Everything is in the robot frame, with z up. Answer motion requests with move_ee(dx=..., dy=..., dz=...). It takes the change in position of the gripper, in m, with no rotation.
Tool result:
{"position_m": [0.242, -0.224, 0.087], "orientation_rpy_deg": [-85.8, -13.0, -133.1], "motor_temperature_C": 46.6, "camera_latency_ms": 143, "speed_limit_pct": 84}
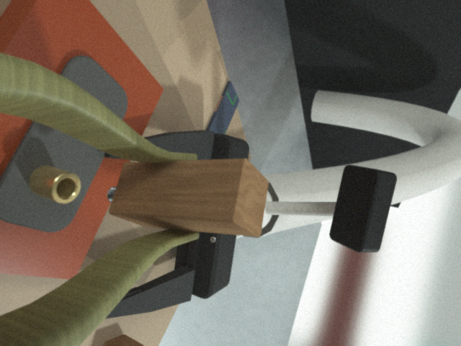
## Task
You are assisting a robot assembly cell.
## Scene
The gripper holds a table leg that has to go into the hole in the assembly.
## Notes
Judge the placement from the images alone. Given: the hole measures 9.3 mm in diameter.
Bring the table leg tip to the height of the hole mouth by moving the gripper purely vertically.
move_ee(dx=0.000, dy=0.000, dz=-0.014)
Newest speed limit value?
84%
